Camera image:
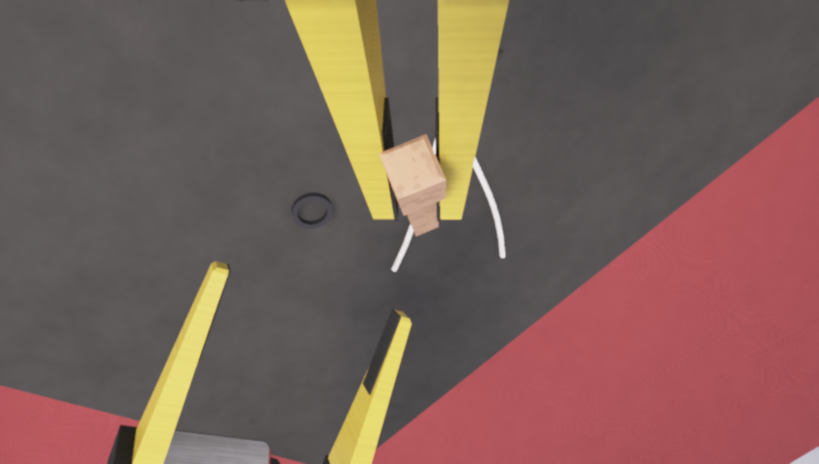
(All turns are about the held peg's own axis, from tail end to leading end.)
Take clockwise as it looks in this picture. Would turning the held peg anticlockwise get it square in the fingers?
No

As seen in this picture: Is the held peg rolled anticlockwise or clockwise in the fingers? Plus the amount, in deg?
Anticlockwise, 23°

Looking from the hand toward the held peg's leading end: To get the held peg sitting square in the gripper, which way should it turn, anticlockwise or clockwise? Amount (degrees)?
Clockwise, 23°

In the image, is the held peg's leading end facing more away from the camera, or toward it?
Away
